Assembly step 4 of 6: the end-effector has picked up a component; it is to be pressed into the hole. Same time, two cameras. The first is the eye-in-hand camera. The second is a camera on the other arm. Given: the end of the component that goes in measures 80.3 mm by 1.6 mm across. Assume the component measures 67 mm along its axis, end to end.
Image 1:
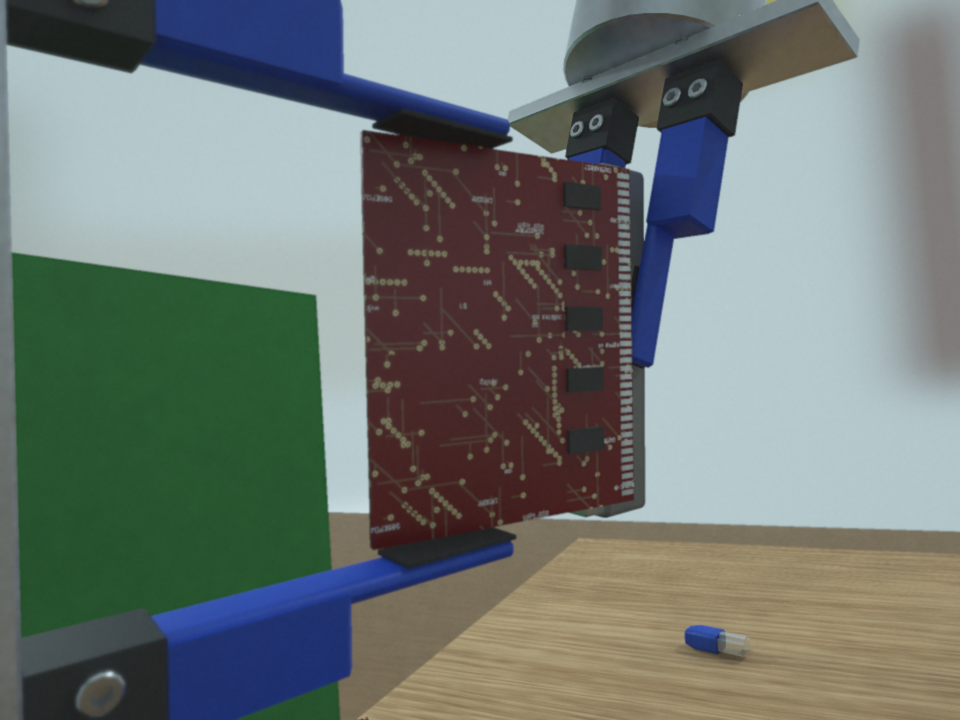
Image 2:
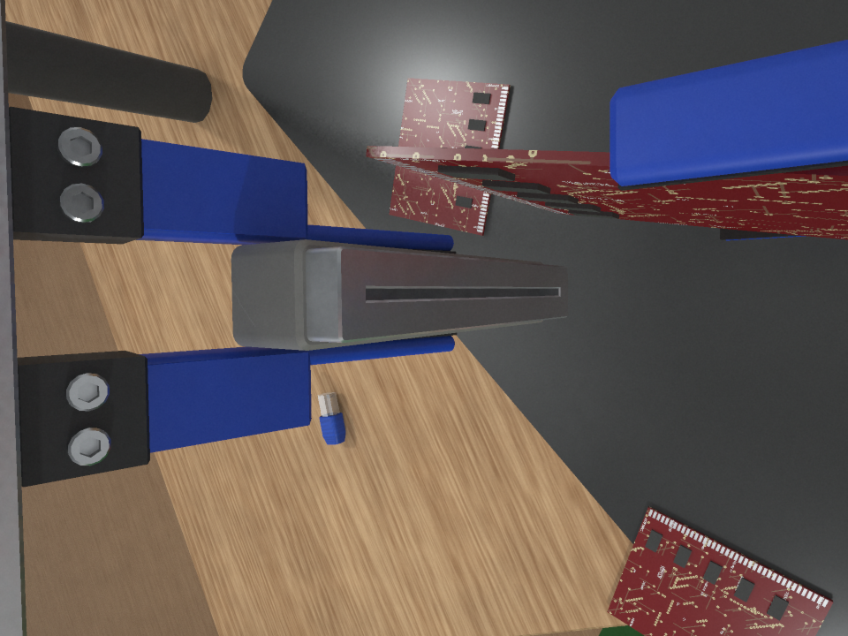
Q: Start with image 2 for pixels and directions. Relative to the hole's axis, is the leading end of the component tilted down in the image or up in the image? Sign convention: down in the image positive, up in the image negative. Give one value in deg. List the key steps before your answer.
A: Leading end at (488,189)
50 mm back along its center line: (759,208)
If it were straight, that would be at (764,153)
The difference has a component of 54.2 px down in the image
At about 6.3 px/mm, that's 54.2 / 6.3 = 8.6 mm
Its tail end leans asin(8.6 / 50) = 10° that way, so its leading end points up in the image
Answer: -10
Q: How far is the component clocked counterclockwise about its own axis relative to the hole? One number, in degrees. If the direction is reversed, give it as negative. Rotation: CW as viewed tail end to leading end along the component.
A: 0
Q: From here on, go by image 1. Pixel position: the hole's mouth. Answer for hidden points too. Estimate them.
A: (565,341)
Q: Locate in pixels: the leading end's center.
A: (630,335)
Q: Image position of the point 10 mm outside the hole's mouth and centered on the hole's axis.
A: (539,342)
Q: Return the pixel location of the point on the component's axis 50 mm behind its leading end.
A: (446,339)
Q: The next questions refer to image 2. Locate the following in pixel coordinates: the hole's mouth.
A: (489,292)
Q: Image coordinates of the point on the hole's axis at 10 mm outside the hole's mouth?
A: (533,292)
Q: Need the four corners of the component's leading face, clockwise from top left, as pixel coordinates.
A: (373,148), (556,206), (555,212), (372,158)
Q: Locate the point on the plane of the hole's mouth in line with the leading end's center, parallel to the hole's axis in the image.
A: (485,189)
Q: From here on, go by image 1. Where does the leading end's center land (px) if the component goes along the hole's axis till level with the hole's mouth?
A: (631,335)
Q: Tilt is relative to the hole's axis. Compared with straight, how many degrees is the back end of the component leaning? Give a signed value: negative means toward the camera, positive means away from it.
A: +10°
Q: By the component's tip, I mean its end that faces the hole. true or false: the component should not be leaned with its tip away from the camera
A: false
